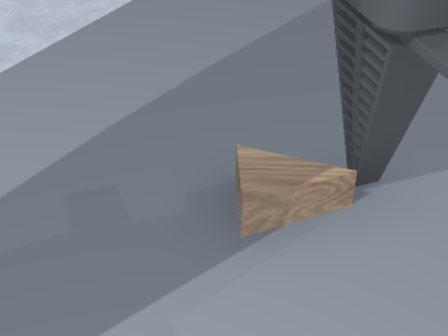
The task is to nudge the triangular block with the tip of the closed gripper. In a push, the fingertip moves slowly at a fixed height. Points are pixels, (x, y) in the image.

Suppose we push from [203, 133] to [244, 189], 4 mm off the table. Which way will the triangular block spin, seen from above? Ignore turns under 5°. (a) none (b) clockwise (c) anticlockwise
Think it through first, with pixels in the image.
In the image, it goes mostly down.
The center of mass is at [277, 189]. Projected to the push's height, it's at [276, 200].
The push's line passes left of the center of mass.
Pushing down, left of the center of mass, turns it counterclockwise.
Answer: c
